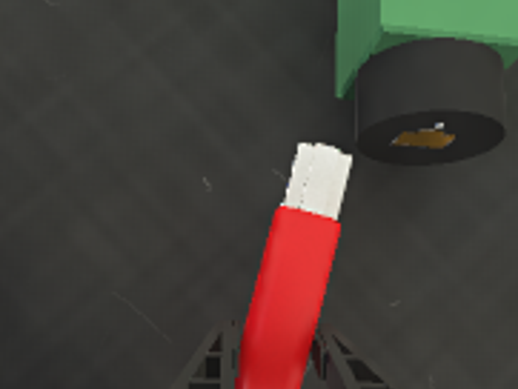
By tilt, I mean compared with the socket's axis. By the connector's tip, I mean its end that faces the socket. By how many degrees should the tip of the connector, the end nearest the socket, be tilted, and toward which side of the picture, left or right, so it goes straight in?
13.5° to the left
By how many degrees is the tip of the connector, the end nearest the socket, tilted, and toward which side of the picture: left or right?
13.5° to the right
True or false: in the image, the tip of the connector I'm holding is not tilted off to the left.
True
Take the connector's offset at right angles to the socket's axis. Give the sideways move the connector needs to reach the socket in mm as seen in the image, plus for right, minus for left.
+22 mm
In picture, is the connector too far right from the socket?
No
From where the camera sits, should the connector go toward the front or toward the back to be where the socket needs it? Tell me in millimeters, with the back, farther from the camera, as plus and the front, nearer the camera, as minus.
+11 mm
